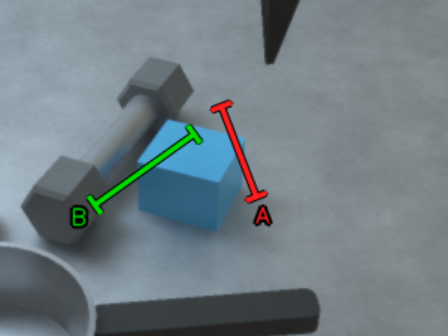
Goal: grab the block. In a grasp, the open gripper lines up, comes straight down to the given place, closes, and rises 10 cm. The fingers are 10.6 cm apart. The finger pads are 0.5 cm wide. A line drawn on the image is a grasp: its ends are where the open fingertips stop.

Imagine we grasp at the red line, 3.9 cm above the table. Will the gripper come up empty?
Yes
